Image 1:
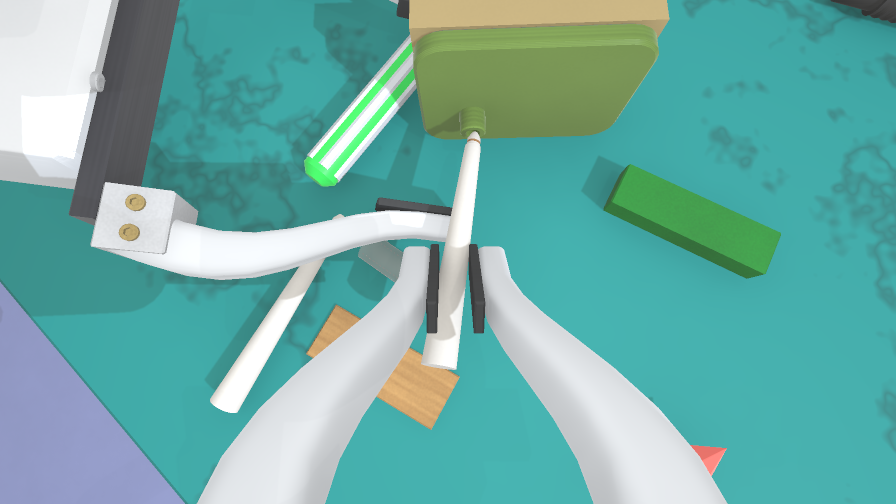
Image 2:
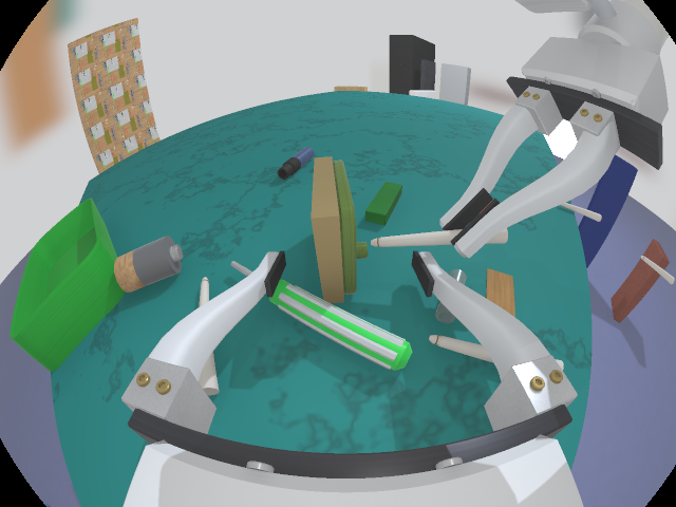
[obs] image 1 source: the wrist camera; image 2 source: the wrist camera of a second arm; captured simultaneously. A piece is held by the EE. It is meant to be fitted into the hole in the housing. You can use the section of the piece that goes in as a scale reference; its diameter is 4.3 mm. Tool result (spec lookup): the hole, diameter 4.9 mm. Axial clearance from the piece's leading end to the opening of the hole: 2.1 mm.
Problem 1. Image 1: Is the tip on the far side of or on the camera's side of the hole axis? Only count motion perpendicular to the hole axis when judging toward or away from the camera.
Camera's side

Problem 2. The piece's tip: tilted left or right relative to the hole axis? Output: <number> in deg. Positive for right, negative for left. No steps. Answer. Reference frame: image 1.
9

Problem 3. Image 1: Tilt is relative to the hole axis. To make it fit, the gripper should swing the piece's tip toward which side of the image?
Left

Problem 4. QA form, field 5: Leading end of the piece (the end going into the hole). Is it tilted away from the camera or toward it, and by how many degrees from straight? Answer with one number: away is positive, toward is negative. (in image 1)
8°

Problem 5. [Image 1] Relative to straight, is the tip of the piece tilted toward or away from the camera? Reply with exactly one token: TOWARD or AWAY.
AWAY
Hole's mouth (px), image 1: (472, 133)
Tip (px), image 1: (475, 133)
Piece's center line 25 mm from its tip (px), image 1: (464, 203)
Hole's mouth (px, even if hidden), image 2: (366, 249)
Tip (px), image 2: (370, 243)
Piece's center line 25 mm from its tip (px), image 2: (419, 239)
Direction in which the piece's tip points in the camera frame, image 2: [-0.98, 0.07, 0.16]
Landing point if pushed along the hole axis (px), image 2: (366, 243)
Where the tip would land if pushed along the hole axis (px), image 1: (474, 127)
